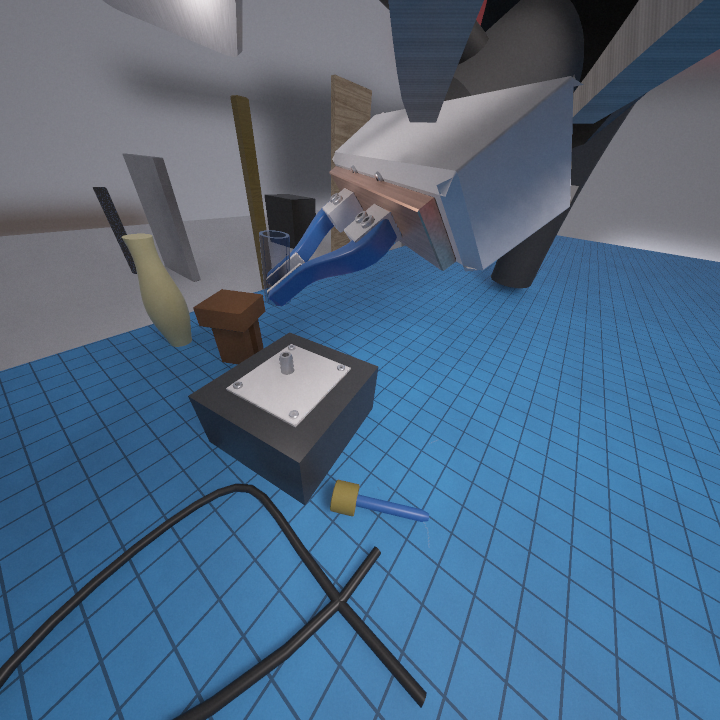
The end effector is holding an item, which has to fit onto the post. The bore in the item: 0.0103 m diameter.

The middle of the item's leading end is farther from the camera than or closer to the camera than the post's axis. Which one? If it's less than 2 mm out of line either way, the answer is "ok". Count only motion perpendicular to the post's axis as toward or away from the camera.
closer
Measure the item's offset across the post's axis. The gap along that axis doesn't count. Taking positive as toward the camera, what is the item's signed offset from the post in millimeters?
+22.0 mm
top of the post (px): [285, 354]
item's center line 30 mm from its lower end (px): [274, 240]
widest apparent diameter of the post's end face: 11 px
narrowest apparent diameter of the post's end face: 6 px
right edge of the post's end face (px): [291, 354]
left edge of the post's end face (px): [279, 355]
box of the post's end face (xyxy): [279, 351, 291, 357]
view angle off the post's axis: 55°
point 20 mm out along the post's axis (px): [282, 330]
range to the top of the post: 19.2 cm
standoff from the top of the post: 51.6 mm
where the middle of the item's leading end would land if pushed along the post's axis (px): [288, 374]
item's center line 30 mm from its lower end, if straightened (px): [270, 239]
